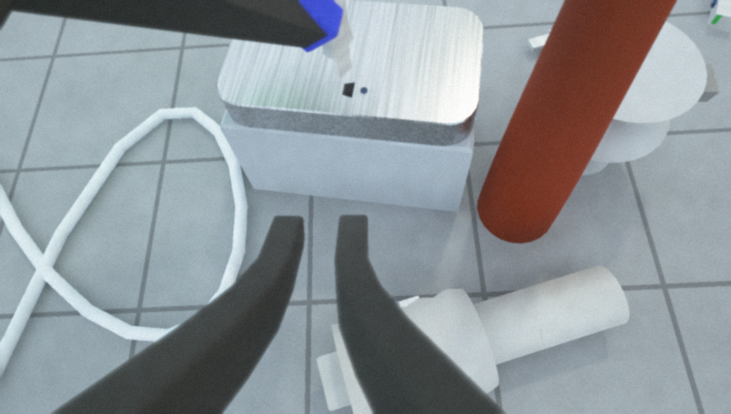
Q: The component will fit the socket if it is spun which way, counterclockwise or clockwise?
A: counterclockwise

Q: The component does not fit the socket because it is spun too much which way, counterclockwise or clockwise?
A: clockwise

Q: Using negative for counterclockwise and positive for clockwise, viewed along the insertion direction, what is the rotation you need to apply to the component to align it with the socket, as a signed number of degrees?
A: -30°

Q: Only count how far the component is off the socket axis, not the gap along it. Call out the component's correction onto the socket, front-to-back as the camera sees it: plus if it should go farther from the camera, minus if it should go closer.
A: +4.1 mm

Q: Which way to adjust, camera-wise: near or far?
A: Far.

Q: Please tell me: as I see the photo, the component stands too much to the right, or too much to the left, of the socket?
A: Too much to the left

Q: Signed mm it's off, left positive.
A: 0.9 mm
